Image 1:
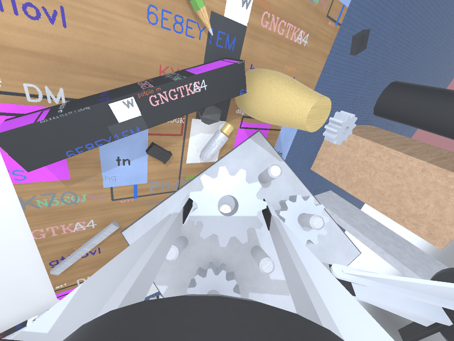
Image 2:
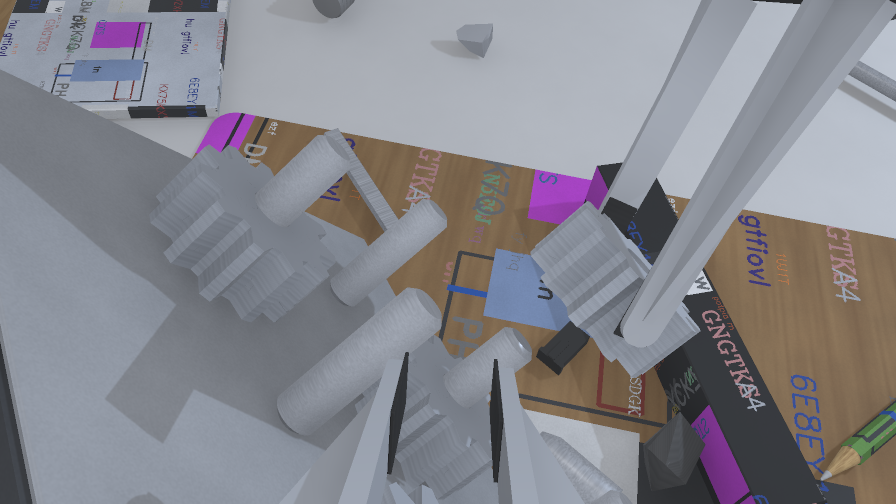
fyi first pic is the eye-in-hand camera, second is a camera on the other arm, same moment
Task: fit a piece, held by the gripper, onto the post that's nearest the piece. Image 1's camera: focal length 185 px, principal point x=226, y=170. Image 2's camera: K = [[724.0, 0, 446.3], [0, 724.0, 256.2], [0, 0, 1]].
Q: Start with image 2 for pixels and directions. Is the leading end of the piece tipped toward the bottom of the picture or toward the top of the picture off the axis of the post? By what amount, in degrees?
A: Down, 1°
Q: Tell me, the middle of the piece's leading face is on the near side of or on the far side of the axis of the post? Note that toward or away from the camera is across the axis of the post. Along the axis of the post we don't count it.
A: Far side
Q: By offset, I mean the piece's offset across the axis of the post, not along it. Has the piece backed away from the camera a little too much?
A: Yes
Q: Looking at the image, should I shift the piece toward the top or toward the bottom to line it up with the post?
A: Shift it toward the top of the image.
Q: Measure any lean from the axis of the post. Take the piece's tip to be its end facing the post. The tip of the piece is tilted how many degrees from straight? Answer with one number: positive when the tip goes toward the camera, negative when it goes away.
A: -3°
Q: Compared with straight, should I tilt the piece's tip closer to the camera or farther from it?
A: Closer to the camera.
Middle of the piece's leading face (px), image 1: x=226, y=203
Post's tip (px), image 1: x=225, y=210
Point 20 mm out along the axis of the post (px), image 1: x=225, y=211
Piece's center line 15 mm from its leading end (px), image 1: x=227, y=204
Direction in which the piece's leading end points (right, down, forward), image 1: [-0.07, 0.13, 0.99]
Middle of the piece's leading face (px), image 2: x=586, y=309
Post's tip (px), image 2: x=522, y=340
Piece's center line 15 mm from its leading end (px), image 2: x=622, y=281
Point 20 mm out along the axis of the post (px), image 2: x=569, y=303
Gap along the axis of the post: 23 mm
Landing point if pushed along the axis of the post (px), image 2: x=533, y=350
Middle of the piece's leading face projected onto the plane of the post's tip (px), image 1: x=225, y=203
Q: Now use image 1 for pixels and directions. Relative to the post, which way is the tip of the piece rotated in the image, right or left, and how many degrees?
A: Left, 2 degrees
